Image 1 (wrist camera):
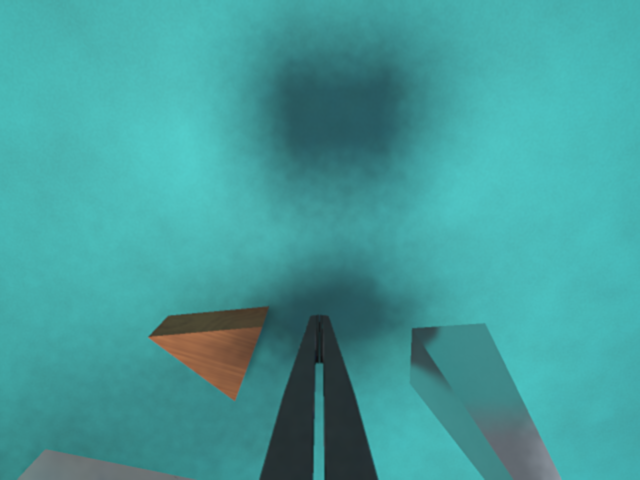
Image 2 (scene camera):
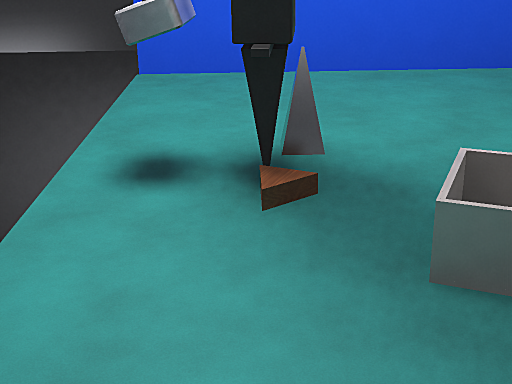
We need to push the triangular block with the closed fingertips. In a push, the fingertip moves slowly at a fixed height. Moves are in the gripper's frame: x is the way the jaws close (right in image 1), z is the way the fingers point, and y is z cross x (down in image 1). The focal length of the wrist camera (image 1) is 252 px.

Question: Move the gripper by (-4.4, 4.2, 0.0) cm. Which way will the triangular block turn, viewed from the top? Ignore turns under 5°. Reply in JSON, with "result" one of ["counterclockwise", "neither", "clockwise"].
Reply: {"result": "clockwise"}
